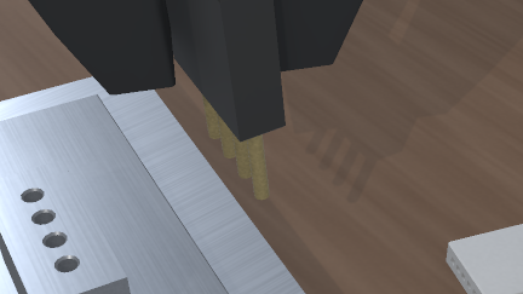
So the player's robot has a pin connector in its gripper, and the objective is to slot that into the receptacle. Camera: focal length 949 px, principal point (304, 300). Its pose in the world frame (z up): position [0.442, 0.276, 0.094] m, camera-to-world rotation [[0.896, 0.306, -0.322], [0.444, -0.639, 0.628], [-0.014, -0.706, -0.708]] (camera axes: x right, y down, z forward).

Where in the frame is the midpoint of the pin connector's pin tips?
(238, 163)
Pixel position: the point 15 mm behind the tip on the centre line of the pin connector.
(223, 68)
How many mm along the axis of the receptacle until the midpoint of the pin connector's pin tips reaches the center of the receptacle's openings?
1 mm
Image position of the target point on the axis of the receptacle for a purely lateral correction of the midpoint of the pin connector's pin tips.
(46, 219)
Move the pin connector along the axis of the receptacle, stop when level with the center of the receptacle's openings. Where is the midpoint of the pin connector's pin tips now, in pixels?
(238, 172)
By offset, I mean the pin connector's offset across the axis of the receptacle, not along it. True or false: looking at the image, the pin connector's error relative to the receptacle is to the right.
True
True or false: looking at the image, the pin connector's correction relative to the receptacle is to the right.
False
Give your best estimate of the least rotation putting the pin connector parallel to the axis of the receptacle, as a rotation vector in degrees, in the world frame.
[-3, 2, 0]
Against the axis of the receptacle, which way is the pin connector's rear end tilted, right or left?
Left
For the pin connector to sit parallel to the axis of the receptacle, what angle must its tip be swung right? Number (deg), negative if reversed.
-3
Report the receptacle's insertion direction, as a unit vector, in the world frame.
[0.00, 0.00, -1.00]
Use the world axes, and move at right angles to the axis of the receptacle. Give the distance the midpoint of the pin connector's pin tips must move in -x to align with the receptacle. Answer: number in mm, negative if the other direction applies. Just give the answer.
16
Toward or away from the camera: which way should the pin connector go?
Toward the camera
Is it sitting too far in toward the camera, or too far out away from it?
Too far out away from it
